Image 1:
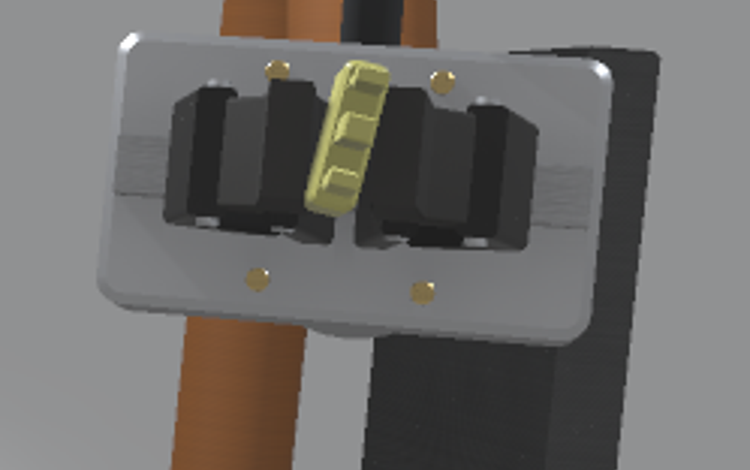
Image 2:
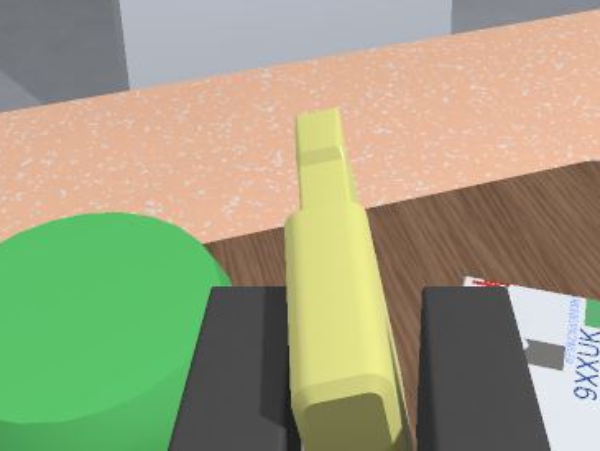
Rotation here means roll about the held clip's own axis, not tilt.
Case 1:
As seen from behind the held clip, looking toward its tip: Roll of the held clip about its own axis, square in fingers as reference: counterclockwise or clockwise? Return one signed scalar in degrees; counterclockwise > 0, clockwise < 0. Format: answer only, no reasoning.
10
